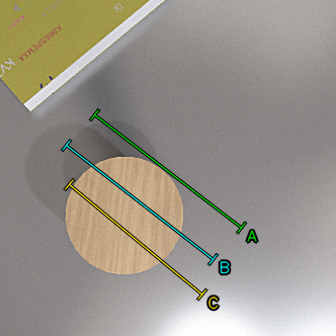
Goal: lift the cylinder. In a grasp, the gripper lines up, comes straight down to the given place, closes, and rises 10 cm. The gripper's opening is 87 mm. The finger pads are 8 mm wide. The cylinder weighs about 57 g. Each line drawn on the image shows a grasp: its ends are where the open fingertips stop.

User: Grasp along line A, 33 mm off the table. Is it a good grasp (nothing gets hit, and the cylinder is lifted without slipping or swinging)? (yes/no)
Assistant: no
